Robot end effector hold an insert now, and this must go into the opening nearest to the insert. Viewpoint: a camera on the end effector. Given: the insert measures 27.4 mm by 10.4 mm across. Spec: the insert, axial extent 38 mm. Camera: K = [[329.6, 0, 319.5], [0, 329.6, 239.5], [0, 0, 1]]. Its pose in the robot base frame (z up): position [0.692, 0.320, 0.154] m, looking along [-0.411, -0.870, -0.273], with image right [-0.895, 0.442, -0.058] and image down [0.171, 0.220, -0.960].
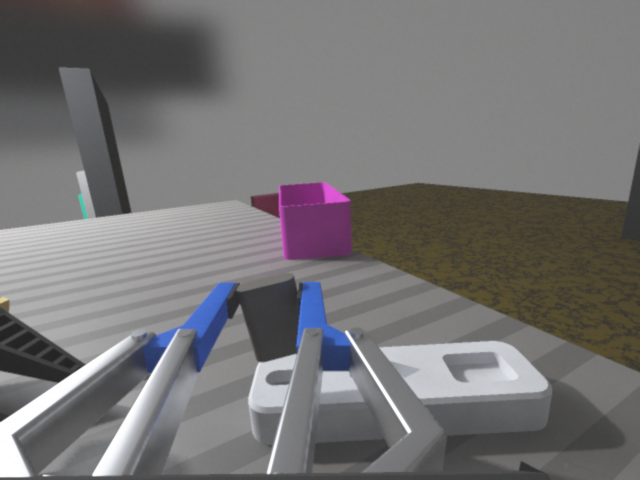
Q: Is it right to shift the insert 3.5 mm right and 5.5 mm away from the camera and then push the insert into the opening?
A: Not yet. Swing the insert's back end 8° right, pivoting on its lower end. Turn it 9° clockwise, as seen from its back end. Then make that move, and push it straight in.
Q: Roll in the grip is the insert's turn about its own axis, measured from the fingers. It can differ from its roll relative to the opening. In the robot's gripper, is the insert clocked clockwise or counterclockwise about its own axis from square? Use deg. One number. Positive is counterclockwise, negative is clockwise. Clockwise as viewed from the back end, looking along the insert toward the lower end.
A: 9
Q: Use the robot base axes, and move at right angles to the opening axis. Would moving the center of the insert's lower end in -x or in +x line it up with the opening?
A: -x
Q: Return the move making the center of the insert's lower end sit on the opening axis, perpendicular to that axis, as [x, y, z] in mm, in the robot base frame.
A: [-5.0, -4.2, 0.0]
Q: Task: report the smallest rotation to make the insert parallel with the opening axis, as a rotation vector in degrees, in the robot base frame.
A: [-3, -7, 0]
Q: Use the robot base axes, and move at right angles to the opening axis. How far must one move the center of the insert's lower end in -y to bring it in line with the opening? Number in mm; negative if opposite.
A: 4.2
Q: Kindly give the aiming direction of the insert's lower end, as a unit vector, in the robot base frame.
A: [-0.12, 0.05, -0.99]
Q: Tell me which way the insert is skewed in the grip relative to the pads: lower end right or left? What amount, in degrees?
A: Right, 11°
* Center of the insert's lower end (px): (283, 351)
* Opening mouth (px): (292, 376)
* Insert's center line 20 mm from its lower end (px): (273, 315)
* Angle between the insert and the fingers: 89°
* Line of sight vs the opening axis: 52°
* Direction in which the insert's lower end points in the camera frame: [0.19, 0.94, 0.28]
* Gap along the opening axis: 19.8 mm
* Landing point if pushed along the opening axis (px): (286, 384)
